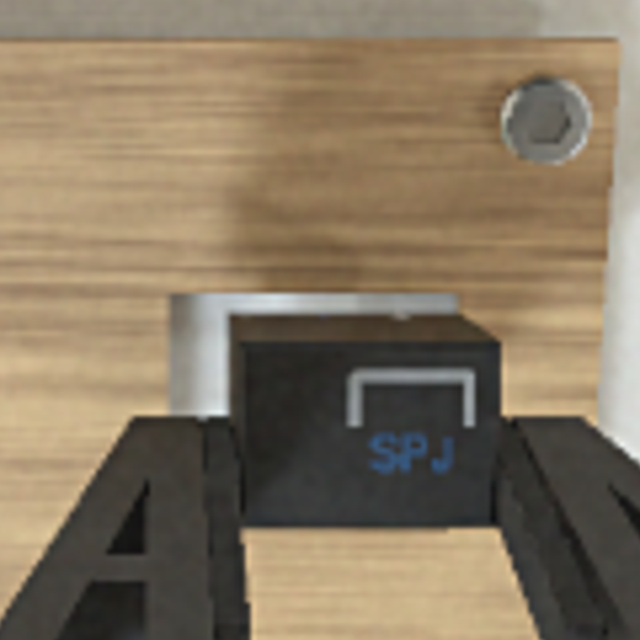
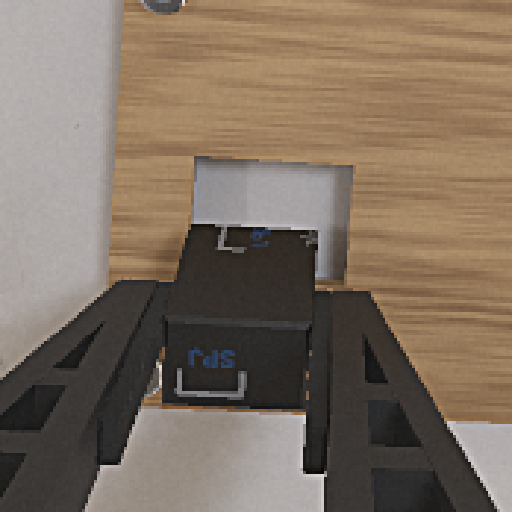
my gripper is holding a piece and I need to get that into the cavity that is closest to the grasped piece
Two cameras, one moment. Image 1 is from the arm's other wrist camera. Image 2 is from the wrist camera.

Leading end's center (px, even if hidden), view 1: [341, 393]
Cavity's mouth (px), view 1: [311, 404]
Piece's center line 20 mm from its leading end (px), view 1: [367, 433]
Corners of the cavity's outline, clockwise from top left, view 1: [166, 294], [461, 294], [451, 510], [166, 510]
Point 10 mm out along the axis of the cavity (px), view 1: [320, 449]
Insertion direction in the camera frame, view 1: [0.00, -0.32, 0.95]
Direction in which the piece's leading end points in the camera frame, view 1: [0.00, -0.12, 0.99]
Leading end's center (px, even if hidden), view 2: [253, 264]
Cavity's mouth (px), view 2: [270, 222]
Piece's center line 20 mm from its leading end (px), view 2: [236, 358]
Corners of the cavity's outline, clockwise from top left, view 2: [194, 155], [354, 165], [345, 287], [186, 278]
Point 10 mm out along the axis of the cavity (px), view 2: [265, 246]
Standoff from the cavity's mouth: 7.5 mm
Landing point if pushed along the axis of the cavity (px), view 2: [257, 245]
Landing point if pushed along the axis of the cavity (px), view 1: [333, 361]
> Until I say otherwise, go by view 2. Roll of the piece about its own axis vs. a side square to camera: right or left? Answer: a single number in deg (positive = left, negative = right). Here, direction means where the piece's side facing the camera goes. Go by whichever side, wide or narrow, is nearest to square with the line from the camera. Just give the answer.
5.7
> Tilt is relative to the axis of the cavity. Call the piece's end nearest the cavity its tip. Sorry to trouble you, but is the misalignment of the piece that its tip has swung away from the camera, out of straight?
No
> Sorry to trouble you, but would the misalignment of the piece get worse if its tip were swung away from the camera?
No
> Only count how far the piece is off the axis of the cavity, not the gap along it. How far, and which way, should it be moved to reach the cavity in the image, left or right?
1.1 mm right
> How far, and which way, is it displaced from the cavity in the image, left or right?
1.1 mm left
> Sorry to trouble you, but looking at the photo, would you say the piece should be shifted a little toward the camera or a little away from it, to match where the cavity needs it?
toward
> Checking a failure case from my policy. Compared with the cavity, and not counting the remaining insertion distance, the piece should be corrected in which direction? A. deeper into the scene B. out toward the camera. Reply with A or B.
B
